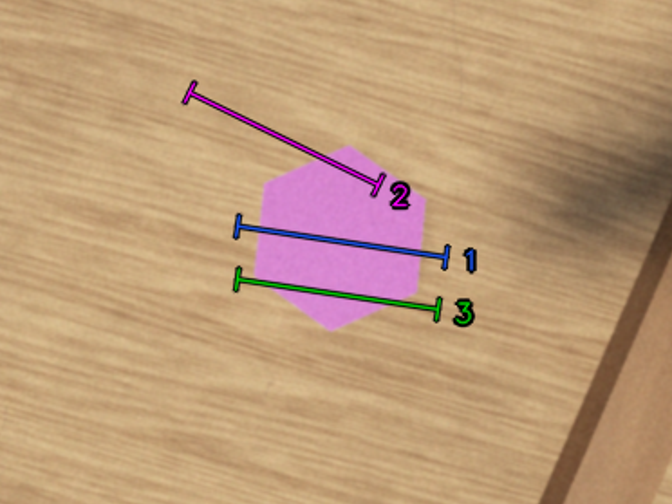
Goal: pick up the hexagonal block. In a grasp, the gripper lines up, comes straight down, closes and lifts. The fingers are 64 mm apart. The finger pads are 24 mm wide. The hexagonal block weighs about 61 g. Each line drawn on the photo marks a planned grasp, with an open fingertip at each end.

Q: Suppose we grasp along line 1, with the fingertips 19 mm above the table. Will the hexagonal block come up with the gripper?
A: Yes.
